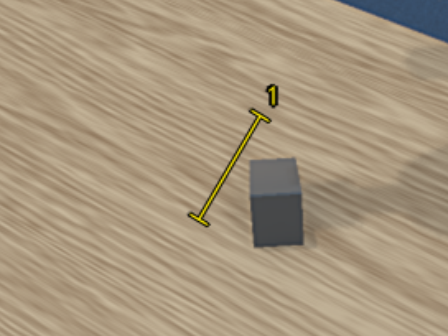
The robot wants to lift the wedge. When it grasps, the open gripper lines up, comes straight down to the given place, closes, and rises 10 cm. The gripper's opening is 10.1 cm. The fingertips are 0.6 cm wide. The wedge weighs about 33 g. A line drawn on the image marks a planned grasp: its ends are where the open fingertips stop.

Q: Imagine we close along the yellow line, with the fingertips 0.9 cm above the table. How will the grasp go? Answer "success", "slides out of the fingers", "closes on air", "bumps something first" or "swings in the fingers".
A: closes on air
